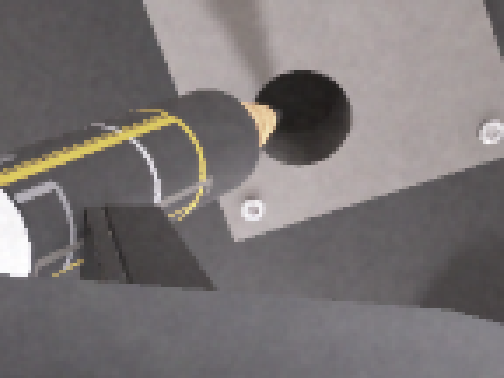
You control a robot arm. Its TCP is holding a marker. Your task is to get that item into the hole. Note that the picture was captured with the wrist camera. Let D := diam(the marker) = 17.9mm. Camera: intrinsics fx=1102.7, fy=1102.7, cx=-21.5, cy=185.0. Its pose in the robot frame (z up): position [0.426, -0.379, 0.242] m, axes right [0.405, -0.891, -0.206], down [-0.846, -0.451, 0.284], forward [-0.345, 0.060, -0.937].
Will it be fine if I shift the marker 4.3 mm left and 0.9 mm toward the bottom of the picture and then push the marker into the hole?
Not yet. That move goes the wrong way. Tilt the marker's tail end 23.9 degrees right, pivoting on its leading end. Shift the marker 4.3 mm right and 0.9 mm toward the bottom of the picture. Then slide it straight in.
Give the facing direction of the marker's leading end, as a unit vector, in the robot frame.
[0.14, -0.38, -0.91]
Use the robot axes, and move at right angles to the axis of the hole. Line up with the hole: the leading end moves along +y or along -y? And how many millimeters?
4.3 mm -y
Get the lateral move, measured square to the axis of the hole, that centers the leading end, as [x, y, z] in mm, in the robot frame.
[0.9, -4.3, 0.0]
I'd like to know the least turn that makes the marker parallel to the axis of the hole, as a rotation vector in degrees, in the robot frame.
[22, 8, 0]
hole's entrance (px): [300, 118]
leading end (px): [277, 112]
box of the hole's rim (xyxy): [250, 69, 352, 165]
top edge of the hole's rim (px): [304, 69]
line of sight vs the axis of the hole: 13.6 degrees
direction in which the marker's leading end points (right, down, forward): [0.58, -0.21, 0.78]
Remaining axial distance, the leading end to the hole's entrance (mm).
Can't tell exactly when looking along the axis: about 0 to 16 mm. A side view would settle it.
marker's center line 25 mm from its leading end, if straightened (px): [284, 145]
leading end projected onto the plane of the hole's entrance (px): [277, 112]
